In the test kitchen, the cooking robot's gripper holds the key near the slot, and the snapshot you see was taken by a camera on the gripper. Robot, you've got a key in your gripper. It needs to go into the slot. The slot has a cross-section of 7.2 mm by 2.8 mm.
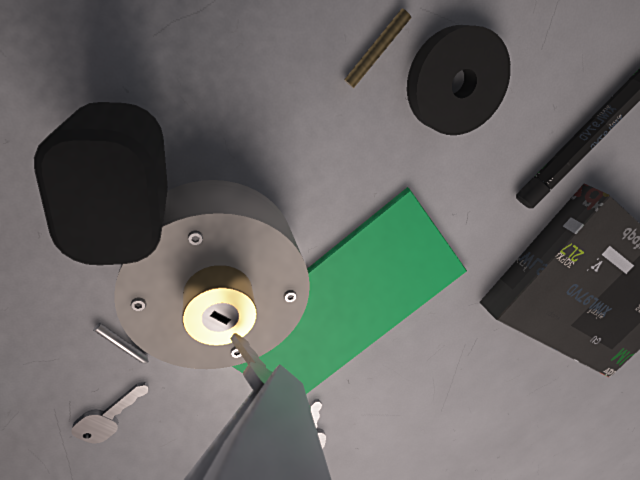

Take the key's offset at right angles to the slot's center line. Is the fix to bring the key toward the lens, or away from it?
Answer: Toward the lens, 7.3 mm.

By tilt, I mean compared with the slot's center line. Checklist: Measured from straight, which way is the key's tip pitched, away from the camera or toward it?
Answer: The tip is pitched 14° away from the camera.

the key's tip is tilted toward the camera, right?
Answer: no

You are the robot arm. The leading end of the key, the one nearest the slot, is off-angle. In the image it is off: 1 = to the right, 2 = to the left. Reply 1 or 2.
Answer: 2

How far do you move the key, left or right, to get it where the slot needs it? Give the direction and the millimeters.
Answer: 4.6 mm left

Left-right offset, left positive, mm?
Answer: -4.6 mm

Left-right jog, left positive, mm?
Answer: 4.6 mm
